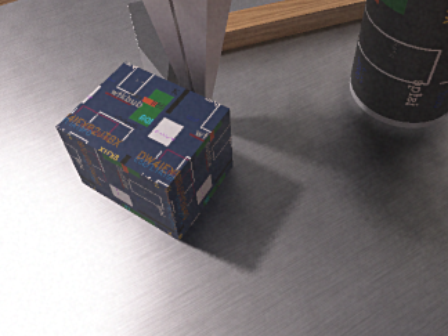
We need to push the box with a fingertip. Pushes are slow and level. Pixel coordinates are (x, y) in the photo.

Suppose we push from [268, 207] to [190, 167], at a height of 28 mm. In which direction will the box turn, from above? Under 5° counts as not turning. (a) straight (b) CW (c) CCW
a
